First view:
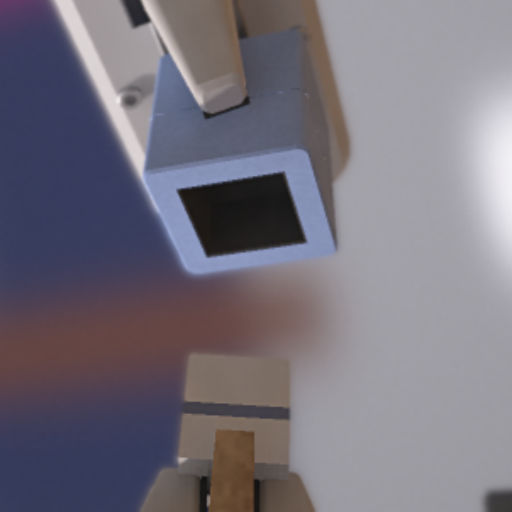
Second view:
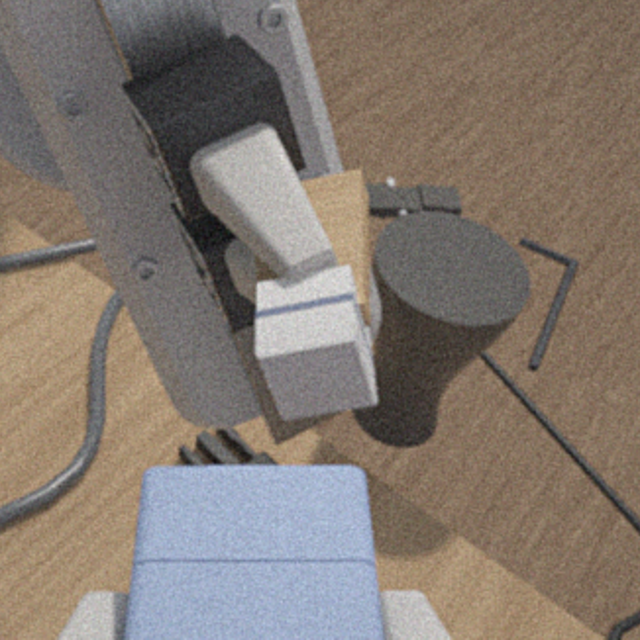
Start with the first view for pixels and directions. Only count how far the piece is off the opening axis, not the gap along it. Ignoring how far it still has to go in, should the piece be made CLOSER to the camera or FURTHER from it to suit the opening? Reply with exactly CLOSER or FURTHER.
CLOSER

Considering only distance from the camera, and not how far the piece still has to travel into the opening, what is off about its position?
It is too far from the camera

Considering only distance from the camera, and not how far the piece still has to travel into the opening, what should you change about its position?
Move it closer to the camera

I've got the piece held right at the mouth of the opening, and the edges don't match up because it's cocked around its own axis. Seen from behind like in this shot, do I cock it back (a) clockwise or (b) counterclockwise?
b

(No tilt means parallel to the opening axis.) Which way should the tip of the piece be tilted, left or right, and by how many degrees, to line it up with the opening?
Left, 2 degrees

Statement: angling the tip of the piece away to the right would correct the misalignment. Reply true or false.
false
